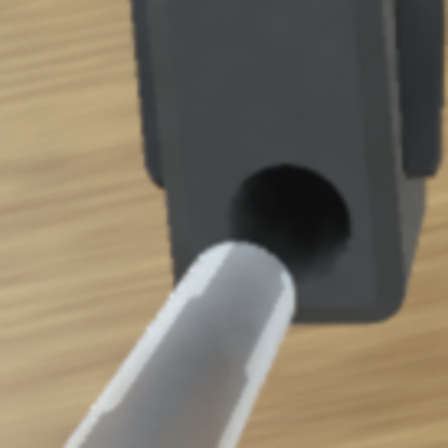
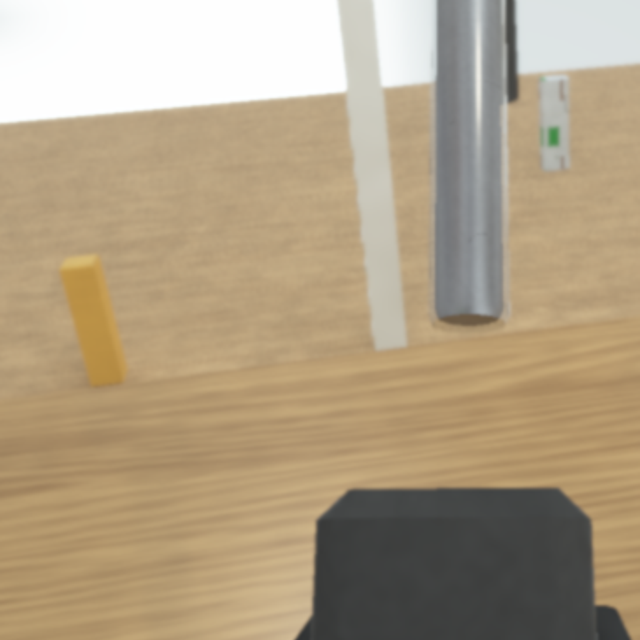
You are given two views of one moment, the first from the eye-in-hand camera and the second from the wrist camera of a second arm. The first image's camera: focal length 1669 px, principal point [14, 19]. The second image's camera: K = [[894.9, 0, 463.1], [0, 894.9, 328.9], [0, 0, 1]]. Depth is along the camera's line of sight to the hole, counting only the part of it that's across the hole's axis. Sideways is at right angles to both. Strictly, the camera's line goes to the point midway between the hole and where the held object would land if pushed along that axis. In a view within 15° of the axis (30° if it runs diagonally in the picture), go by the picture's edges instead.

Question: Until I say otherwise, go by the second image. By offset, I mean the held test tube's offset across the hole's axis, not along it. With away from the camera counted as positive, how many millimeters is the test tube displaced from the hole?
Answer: 0.7 mm

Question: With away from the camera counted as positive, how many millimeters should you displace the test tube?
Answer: -0.7 mm
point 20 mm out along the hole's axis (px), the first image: [256, 284]

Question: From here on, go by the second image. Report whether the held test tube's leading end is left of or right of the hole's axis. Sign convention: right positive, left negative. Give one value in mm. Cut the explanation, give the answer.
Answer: 1.3
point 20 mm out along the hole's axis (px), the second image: [456, 323]
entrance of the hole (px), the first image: [288, 224]
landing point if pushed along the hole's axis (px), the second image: [469, 509]
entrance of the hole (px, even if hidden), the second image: [456, 509]
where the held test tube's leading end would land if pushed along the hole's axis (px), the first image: [275, 233]
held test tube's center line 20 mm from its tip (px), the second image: [468, 158]
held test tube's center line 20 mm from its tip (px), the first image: [196, 372]
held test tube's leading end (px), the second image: [469, 324]
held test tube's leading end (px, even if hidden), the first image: [241, 293]

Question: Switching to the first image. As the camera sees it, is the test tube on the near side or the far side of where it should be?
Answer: the far side
